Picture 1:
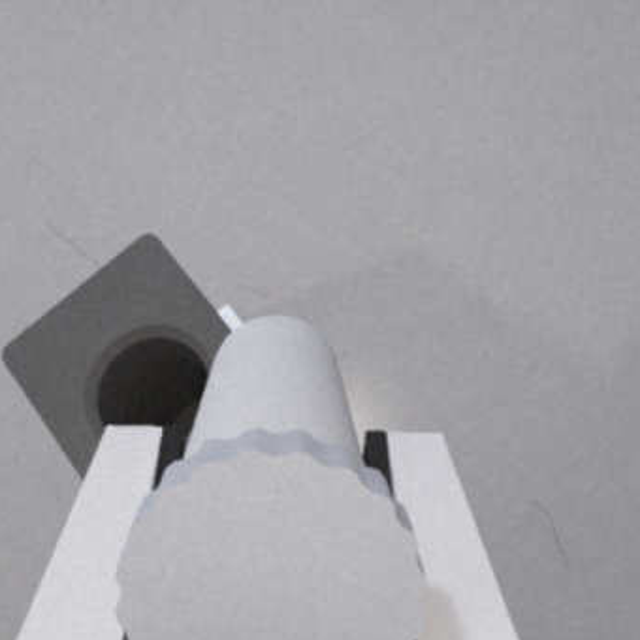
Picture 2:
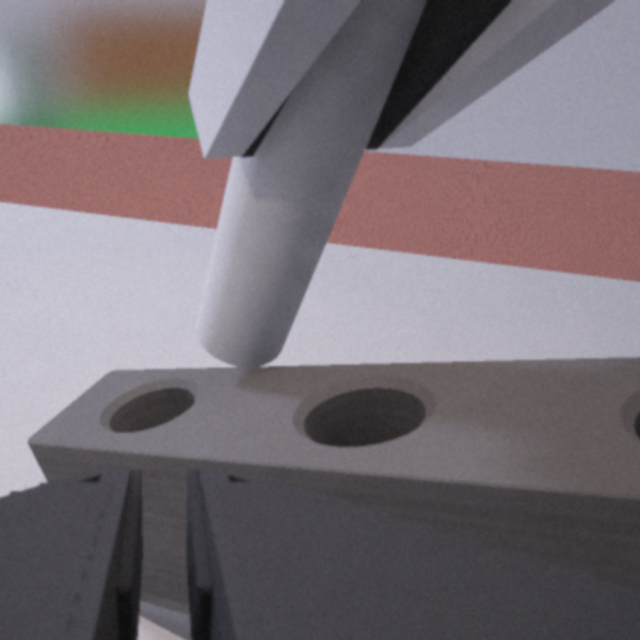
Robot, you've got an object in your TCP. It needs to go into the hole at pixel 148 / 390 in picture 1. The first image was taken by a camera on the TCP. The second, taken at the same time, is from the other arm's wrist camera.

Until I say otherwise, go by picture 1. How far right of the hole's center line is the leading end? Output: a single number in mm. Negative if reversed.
24.8
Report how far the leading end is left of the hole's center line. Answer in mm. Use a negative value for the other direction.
-24.8
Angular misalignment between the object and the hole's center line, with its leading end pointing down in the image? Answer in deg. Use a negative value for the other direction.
-31.7
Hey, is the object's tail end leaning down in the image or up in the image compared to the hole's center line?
down
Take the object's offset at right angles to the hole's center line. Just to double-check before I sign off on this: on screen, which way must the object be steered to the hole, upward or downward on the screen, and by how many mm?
Upward, 2.0 mm
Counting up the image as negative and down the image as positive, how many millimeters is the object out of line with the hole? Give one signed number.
+2.0 mm
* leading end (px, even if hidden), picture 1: (275, 377)
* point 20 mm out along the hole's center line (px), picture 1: (101, 351)
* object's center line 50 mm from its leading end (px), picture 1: (273, 474)
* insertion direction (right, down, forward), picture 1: [0.24, 0.25, 0.94]
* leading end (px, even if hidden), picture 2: (239, 337)
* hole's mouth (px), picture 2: (149, 403)
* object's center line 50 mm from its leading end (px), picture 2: (311, 106)
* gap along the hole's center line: 7.0 mm
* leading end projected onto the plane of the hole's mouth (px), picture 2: (245, 364)
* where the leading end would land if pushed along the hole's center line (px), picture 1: (286, 390)
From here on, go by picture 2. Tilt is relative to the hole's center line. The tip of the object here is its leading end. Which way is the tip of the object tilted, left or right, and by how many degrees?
Left, 20.5 degrees
